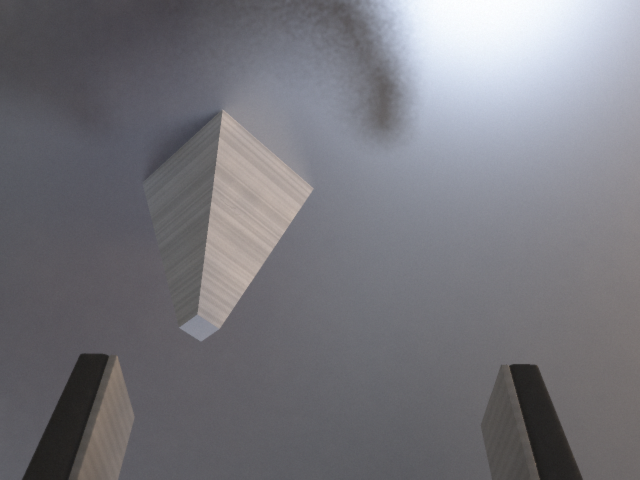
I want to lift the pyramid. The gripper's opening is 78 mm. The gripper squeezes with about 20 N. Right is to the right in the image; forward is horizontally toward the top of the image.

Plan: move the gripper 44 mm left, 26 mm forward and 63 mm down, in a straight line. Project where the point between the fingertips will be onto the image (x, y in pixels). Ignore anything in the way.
[147, 131]

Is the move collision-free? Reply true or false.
true

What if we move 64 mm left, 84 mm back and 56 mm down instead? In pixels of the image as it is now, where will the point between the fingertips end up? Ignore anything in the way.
[140, 402]
